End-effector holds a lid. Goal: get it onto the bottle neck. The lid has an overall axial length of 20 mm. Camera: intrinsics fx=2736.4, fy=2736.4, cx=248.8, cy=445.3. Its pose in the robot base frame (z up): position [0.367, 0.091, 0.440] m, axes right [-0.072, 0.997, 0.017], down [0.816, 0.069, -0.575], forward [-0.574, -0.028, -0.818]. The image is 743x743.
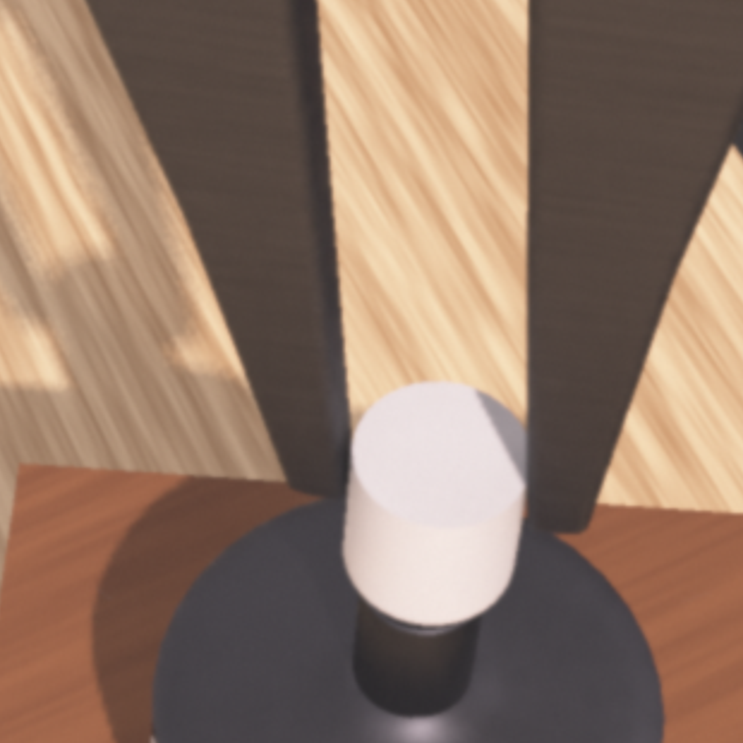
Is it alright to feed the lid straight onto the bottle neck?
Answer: Yes. It's lined up and straight, so slide it straight on.
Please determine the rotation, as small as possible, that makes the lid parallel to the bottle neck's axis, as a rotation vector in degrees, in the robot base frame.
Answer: [0, 0, 0]
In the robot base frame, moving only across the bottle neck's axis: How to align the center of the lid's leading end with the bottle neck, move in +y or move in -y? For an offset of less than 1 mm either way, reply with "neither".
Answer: neither
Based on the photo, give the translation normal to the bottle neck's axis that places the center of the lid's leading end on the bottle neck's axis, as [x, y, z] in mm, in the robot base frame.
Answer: [0.1, -0.2, 0.0]
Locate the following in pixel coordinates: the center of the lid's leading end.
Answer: (428, 553)
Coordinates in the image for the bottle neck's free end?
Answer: (423, 578)
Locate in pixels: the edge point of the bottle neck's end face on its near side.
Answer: (416, 632)
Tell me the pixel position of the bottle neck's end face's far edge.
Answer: (430, 526)
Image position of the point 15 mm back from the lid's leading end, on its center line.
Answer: (438, 478)
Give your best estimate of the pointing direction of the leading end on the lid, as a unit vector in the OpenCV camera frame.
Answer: [-0.02, 0.58, 0.82]
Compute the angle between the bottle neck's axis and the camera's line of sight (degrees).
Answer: 33°
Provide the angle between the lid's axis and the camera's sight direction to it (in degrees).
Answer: 33°
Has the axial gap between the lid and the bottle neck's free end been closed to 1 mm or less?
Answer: no
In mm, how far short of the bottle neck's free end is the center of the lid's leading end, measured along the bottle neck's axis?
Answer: 5.3 mm
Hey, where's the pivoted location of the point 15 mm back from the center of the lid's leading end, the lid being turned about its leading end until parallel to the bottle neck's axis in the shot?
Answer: (438, 478)
